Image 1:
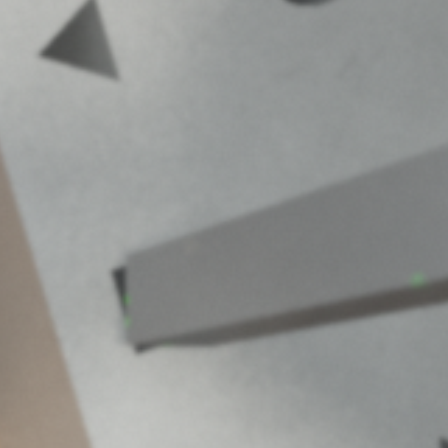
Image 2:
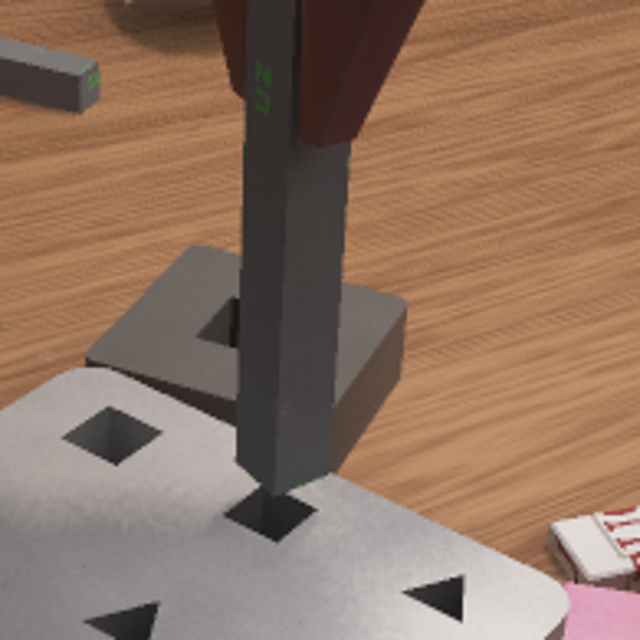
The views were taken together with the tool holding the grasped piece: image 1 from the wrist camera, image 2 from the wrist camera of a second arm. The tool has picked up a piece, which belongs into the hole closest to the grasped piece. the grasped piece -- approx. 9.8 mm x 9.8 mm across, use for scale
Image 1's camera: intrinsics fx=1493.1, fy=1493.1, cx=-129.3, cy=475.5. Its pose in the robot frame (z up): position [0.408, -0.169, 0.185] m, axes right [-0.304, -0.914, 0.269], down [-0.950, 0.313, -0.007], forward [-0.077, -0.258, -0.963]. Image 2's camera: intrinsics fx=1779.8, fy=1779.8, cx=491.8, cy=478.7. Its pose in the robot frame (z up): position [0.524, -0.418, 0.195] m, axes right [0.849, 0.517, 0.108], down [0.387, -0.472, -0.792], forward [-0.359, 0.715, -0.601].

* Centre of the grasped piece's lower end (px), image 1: (167, 301)
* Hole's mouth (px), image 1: (161, 300)
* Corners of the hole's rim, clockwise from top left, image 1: (110, 270), (186, 245), (211, 329), (135, 355)
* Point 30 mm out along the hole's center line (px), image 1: (305, 262)
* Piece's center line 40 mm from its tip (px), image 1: (386, 244)
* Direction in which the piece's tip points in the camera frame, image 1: [-0.27, 0.01, 0.96]
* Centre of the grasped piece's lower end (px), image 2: (282, 468)
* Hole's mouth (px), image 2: (270, 512)
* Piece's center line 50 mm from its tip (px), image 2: (296, 162)
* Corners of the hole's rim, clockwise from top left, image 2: (222, 515), (263, 482), (318, 509), (277, 542)
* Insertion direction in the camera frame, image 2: [-0.11, 0.79, 0.60]
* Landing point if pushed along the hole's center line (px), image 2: (280, 502)
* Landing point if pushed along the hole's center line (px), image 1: (141, 308)
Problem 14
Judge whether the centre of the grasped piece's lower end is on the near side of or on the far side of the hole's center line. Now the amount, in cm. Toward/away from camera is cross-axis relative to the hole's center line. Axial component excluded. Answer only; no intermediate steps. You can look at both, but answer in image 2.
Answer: Far side, 0.23 cm
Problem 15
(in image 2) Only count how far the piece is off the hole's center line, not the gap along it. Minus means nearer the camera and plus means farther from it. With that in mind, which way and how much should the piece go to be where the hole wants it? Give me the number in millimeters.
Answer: -2.3 mm
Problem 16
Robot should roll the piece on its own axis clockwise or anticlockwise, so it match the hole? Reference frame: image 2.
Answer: anticlockwise
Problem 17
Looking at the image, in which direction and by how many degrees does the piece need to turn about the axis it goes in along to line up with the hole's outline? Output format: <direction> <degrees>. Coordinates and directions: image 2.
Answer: counterclockwise 18
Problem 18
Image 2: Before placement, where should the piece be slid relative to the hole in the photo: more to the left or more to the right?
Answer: It should be slid more to the left.
